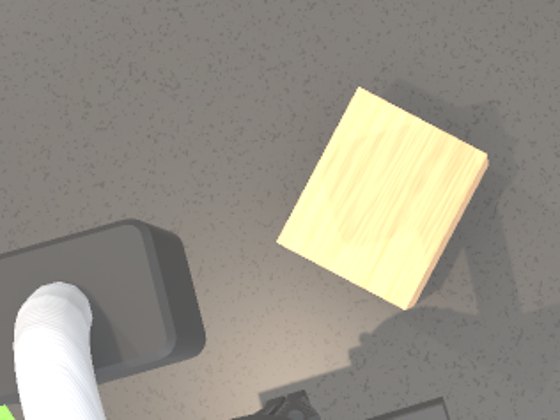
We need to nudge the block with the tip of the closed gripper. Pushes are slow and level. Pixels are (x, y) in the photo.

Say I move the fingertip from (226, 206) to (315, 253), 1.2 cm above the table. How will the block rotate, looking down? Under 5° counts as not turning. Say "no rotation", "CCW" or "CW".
CCW
